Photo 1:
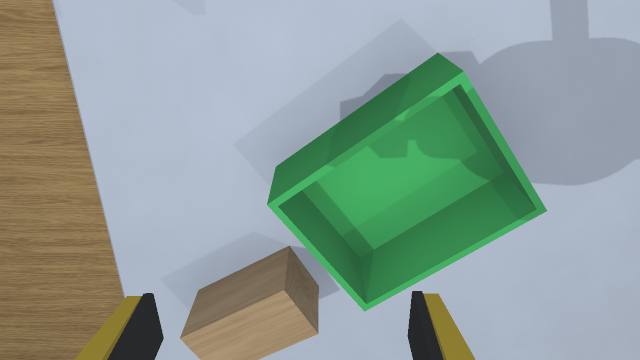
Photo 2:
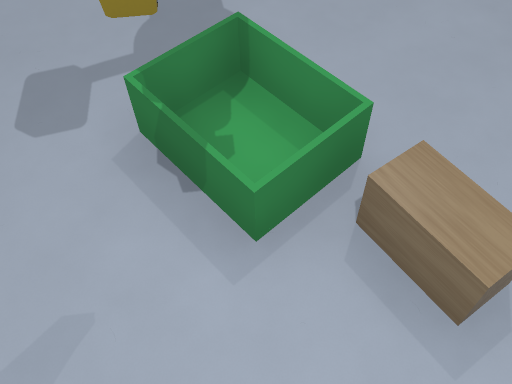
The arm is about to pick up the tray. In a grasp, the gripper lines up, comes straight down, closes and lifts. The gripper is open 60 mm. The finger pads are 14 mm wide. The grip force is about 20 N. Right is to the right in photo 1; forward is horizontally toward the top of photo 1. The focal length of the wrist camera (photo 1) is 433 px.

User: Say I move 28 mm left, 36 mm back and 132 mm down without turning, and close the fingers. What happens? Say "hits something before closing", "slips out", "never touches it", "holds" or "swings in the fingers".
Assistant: holds

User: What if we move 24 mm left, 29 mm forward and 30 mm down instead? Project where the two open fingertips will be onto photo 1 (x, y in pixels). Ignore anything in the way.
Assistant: (91, 157) and (309, 154)

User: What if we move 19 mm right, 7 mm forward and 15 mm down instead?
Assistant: (245, 254) and (473, 252)

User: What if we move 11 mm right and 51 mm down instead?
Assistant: (240, 210) and (414, 208)

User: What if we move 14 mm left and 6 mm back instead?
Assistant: (107, 333) and (350, 331)
